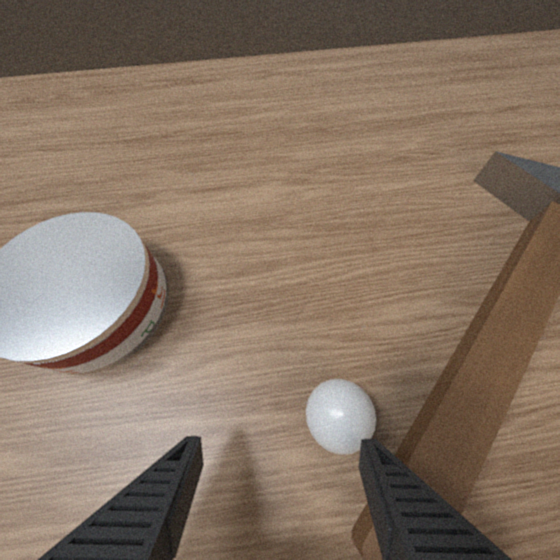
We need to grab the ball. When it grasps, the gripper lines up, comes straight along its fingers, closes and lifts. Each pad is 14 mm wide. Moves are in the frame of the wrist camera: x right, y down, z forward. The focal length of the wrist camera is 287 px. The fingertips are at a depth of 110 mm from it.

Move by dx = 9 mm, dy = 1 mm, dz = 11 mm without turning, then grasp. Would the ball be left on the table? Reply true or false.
true

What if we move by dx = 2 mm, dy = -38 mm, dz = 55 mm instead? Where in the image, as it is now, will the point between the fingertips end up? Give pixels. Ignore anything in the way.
(283, 329)

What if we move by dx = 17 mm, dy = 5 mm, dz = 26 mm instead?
(317, 428)

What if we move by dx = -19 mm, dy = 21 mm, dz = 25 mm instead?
(240, 465)

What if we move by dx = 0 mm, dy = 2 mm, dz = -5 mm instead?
(280, 464)

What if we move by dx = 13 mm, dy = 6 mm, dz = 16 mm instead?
(310, 444)

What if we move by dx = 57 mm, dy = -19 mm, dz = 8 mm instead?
(418, 393)
